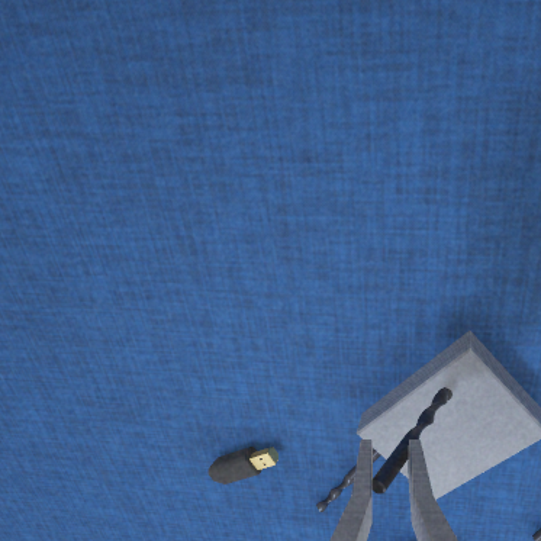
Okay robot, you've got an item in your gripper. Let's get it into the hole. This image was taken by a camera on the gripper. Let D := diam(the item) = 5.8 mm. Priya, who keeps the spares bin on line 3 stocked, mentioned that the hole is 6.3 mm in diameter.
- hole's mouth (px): (444, 394)
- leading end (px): (445, 393)
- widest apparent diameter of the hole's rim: 15 px
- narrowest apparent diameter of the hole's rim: 13 px
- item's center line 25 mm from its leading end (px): (421, 426)
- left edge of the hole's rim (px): (437, 394)
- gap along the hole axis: 3 mm
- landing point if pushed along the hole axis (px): (445, 389)

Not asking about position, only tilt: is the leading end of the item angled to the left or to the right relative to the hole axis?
right

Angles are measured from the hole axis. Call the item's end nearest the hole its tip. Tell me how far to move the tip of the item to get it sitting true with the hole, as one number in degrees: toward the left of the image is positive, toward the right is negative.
19°

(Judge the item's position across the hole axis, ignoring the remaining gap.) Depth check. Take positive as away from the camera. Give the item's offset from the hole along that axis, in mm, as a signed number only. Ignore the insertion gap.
-2

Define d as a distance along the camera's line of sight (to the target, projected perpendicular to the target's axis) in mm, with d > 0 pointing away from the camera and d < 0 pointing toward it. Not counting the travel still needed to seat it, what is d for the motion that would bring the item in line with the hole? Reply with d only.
2

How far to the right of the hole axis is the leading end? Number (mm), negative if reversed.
0

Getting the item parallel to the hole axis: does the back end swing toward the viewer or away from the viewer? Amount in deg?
1° toward
